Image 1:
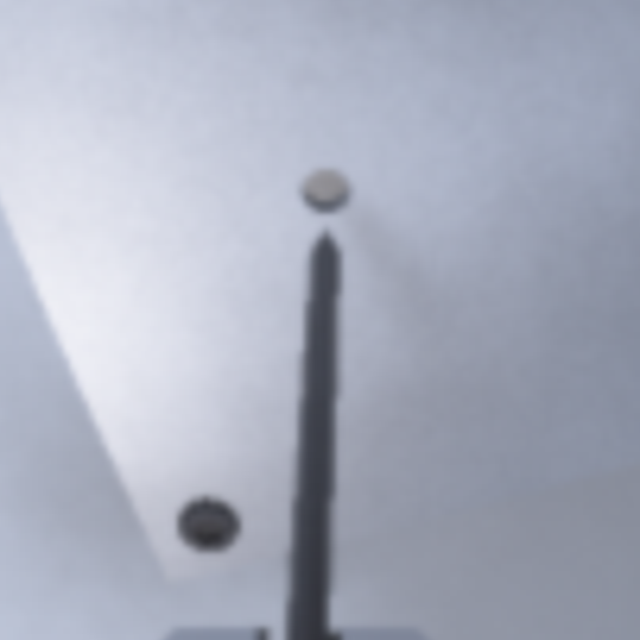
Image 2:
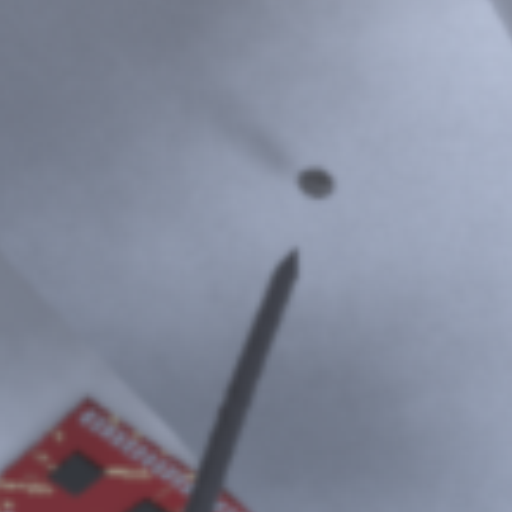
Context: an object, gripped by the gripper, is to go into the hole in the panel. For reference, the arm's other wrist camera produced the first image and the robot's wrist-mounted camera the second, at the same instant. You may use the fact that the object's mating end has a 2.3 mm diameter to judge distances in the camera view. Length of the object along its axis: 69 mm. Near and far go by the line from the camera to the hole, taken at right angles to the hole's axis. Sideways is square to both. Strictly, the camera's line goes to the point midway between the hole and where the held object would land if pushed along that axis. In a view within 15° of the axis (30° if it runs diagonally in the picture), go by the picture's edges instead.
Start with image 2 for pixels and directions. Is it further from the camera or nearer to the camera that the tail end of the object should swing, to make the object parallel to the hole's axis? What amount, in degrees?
Further, 3.9°

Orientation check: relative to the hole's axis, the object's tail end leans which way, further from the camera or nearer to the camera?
Nearer

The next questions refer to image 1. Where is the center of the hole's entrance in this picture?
(325, 191)

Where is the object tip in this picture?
(326, 230)

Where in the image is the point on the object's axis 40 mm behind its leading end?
(308, 608)

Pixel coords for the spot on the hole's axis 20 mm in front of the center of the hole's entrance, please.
(329, 321)

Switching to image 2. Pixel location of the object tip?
(295, 248)

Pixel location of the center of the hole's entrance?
(316, 183)

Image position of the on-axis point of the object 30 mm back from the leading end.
(205, 490)

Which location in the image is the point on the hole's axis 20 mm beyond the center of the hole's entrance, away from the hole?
(257, 328)

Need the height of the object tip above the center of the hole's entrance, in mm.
8.5 mm

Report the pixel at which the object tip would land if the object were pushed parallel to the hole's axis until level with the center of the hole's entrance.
(319, 191)

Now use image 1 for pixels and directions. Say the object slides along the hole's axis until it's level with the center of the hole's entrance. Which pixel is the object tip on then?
(325, 180)

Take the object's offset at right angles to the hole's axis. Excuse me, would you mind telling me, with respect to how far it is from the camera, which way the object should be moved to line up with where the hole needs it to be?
Farther from the camera

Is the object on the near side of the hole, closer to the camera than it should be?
Yes
